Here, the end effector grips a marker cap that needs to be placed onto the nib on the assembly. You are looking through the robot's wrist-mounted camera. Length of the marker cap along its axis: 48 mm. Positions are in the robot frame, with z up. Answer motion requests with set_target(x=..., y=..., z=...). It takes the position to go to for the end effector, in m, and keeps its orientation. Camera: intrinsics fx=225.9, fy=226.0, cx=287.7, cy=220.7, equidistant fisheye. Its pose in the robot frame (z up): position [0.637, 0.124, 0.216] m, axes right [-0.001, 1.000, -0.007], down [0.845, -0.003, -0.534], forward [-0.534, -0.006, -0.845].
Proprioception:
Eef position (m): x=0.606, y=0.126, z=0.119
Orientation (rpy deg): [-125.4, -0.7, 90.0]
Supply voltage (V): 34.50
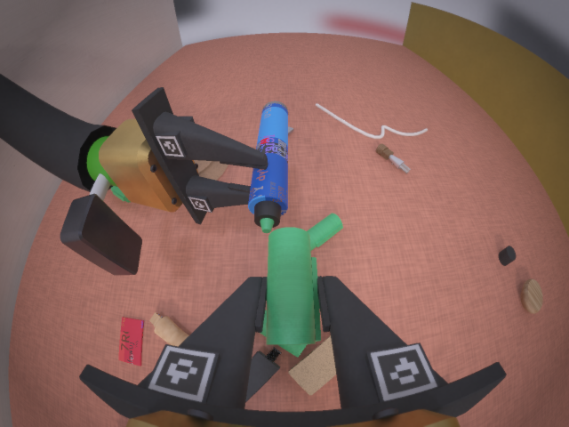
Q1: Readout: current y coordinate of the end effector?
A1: 0.126 m

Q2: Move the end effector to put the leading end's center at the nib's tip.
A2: set_target(x=0.599, y=0.114, z=0.112)

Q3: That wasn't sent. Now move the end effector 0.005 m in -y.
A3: set_target(x=0.606, y=0.121, z=0.119)
